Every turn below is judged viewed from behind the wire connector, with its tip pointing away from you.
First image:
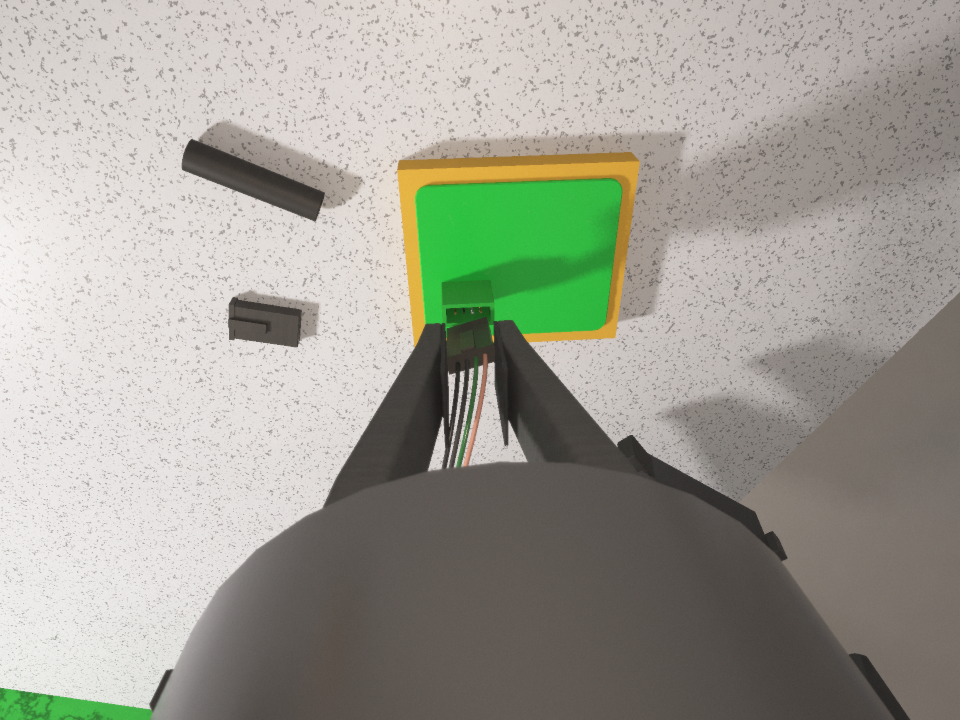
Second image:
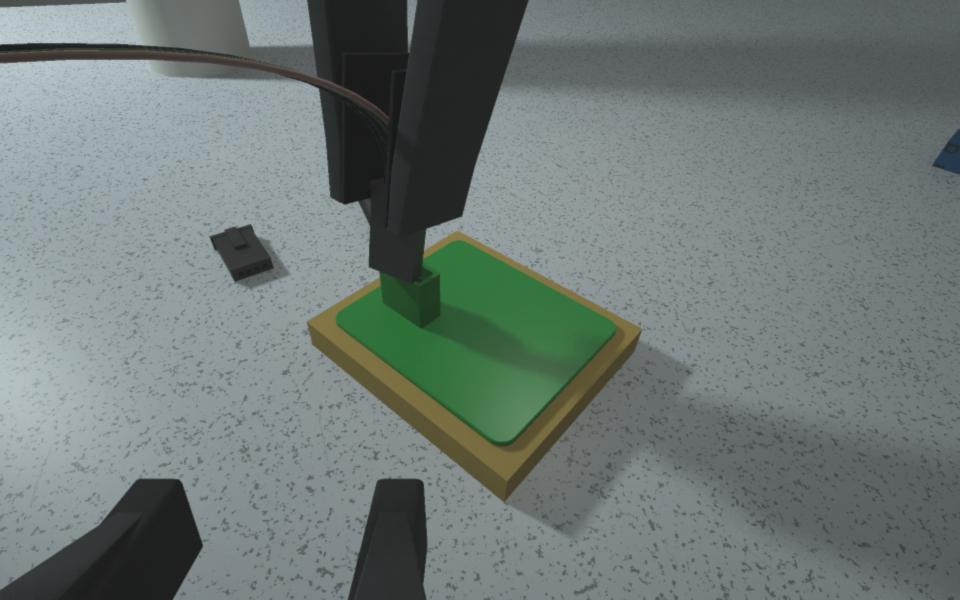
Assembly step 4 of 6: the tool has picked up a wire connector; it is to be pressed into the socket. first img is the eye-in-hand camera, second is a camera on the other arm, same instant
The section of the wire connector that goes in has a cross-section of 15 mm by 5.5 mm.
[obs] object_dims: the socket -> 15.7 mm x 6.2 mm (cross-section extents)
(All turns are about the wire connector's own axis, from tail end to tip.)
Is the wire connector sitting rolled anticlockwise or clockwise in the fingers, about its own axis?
Anticlockwise
